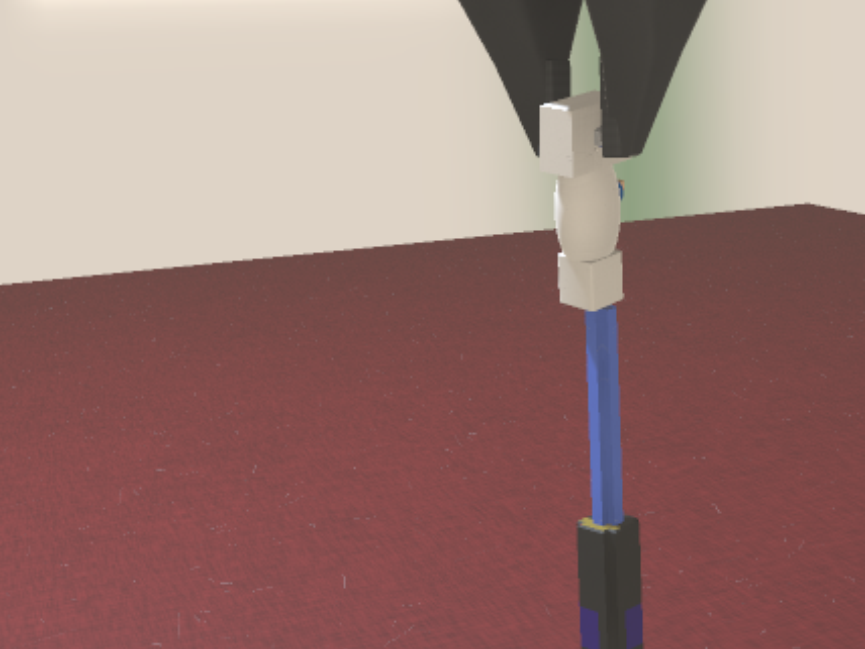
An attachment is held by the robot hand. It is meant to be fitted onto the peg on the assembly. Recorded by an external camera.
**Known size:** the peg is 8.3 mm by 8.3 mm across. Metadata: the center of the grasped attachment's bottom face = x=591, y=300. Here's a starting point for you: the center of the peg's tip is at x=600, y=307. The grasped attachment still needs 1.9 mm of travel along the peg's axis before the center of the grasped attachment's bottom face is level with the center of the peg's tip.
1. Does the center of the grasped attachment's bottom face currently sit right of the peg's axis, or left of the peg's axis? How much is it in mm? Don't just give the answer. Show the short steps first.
Leading end at x=591, y=300, peg at x=600, y=307
Gap along the axis ≈ 1.9 mm
Pushed straight on, it lands at x=591, y=307
Its miss has a component of 8.8 px left
Scale that way ≈ 3.65 px/mm
Offset = 8.8 / 3.65 = 2.4 mm
=> 2.4 mm left

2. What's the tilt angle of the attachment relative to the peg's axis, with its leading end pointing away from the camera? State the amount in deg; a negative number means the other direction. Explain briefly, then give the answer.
If it were straight, the attachment would be seen about 79° from end-on
It's seen about 69° from end-on
Its top leans 79 - 69 = 10° towards the camera, so its leading end points away from the camera
=> +10

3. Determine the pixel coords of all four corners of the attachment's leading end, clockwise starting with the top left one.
x=558, y=302, x=590, y=289, x=624, y=298, x=593, y=312

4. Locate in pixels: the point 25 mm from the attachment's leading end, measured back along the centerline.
x=588, y=213

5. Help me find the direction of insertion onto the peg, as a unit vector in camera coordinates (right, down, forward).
[0.03, 0.99, 0.13]

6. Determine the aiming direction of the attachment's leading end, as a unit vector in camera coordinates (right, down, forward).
[0.03, 0.96, 0.29]

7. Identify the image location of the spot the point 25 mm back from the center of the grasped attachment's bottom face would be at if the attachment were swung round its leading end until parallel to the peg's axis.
x=588, y=210

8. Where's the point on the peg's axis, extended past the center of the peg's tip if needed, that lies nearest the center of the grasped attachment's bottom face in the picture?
x=600, y=300
